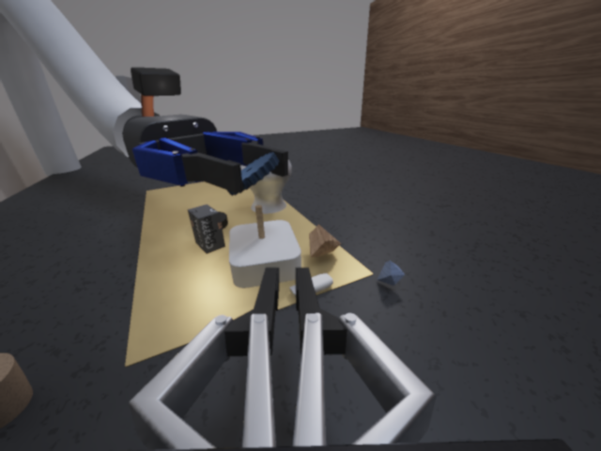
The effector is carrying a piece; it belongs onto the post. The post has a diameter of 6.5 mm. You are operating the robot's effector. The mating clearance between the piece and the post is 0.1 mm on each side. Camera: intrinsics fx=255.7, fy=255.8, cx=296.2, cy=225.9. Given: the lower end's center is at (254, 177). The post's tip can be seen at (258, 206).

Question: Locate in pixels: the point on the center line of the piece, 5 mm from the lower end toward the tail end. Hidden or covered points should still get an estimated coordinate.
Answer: (251, 172)

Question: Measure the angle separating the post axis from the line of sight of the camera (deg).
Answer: 67

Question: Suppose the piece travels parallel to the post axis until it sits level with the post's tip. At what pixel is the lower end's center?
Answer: (257, 206)

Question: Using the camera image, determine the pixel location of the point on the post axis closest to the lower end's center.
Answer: (255, 177)

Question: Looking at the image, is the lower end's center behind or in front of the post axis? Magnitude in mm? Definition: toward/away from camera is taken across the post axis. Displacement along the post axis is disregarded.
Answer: Hard to tell from this view: somewhere between 8.0 mm in front and 3.0 mm behind. A closer look or another angle would help.

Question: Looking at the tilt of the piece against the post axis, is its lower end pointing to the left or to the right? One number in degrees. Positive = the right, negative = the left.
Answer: +30

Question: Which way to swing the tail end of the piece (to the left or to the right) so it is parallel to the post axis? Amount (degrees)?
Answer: 30° right
